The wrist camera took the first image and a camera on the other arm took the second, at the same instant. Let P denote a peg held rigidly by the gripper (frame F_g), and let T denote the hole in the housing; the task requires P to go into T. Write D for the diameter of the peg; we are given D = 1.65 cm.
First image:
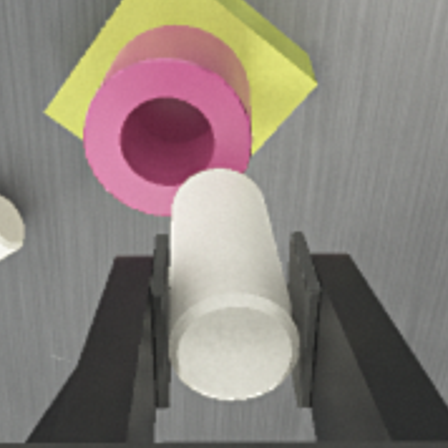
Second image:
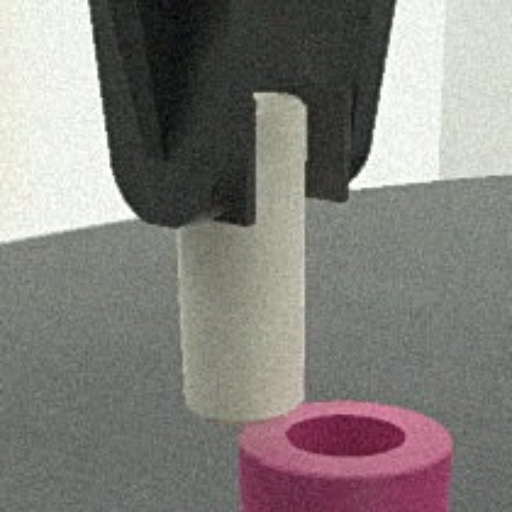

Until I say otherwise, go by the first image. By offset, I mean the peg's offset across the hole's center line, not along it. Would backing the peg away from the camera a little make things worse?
Yes
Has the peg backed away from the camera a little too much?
Yes
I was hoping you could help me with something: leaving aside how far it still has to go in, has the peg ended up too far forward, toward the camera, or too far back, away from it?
back
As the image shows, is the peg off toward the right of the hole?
Yes
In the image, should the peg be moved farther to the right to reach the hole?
No
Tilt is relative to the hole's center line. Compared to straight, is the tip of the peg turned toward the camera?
No
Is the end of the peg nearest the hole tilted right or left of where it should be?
left
